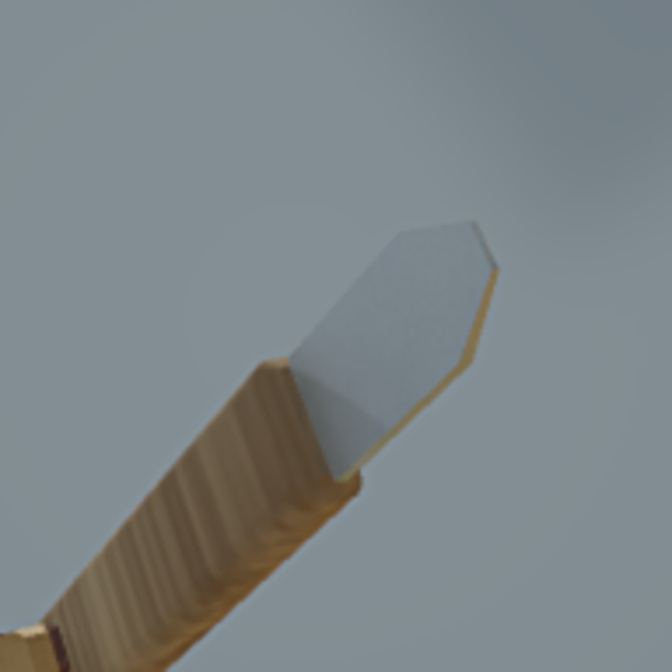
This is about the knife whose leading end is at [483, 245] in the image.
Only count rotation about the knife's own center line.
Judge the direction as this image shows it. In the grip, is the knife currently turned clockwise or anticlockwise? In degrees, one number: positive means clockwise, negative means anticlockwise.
1.8
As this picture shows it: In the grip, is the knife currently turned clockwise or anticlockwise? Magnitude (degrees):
Clockwise, 1.8°
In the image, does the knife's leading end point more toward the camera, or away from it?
Toward
